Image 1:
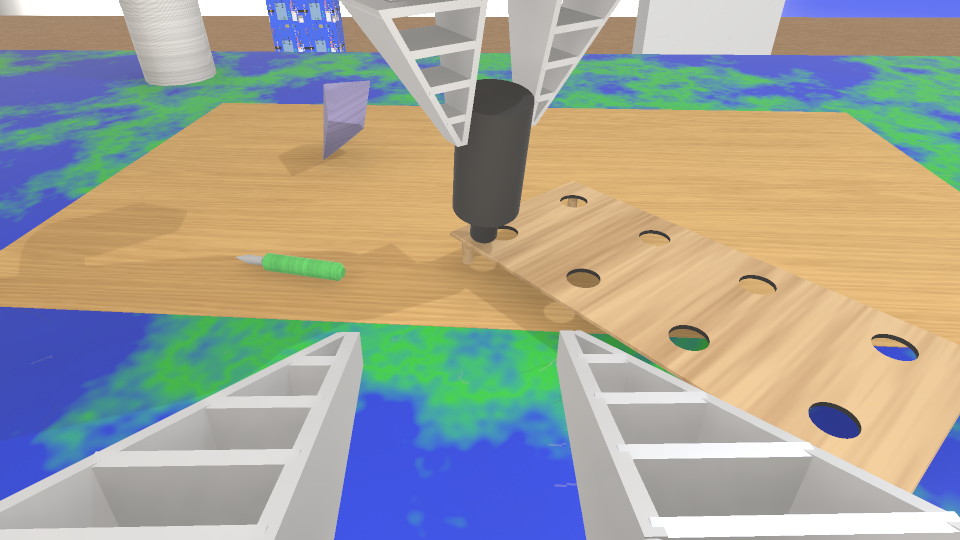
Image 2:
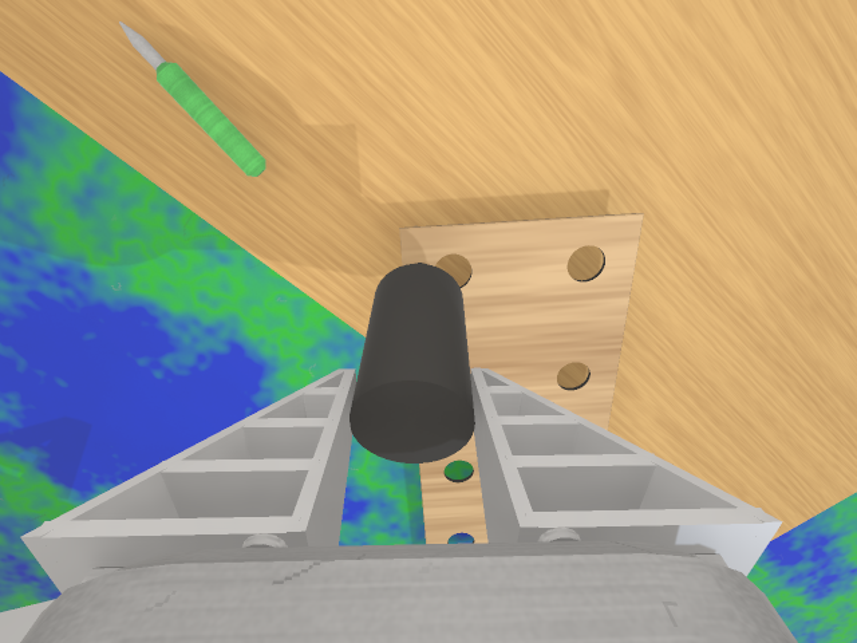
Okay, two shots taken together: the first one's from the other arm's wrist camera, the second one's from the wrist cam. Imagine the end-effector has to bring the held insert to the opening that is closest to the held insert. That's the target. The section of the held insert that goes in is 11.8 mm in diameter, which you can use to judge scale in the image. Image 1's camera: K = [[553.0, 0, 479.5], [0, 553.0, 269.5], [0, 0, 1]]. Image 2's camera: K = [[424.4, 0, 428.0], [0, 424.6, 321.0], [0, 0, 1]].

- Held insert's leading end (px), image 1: (483, 234)
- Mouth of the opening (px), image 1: (503, 232)
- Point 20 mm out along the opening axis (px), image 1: (503, 192)
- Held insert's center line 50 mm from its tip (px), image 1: (492, 132)
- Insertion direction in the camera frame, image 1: [0.01, 0.83, 0.56]
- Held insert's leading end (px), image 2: (420, 277)
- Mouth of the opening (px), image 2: (452, 272)
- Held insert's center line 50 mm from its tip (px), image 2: (414, 379)
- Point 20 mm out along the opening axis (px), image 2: (458, 294)
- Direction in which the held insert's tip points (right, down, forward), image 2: [0.01, -0.60, 0.80]
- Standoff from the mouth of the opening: 3.3 mm
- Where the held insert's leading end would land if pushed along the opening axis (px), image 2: (420, 273)
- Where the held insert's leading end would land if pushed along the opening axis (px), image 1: (483, 241)
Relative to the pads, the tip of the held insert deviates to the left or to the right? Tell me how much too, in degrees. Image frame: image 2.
Right, 2°
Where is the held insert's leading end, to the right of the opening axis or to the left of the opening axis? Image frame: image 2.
Left
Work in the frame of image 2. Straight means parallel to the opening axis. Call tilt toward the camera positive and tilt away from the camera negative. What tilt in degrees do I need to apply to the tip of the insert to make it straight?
-10°
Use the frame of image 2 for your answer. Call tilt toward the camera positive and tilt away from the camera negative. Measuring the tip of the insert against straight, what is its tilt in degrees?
+10°
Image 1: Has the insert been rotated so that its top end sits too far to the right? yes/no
yes
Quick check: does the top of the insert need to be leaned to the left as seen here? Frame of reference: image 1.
Yes.
